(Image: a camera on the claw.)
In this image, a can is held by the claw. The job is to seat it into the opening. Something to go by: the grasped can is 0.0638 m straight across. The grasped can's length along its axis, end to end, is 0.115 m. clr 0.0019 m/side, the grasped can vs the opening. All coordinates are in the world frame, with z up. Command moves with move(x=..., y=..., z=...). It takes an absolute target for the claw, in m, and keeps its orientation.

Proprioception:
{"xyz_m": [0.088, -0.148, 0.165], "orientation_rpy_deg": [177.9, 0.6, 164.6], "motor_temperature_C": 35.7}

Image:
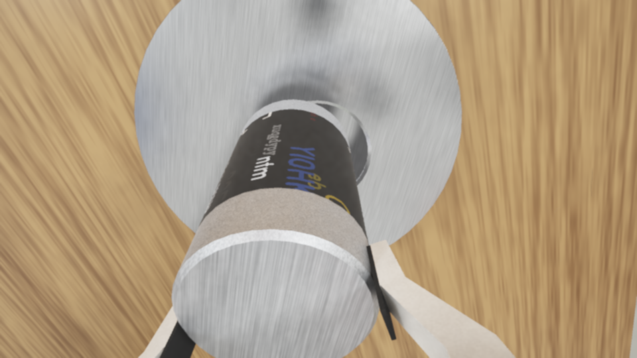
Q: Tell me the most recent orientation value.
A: [177.9, 0.6, 164.6]

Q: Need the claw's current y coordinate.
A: -0.148

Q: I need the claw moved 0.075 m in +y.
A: move(x=0.088, y=-0.073, z=0.165)
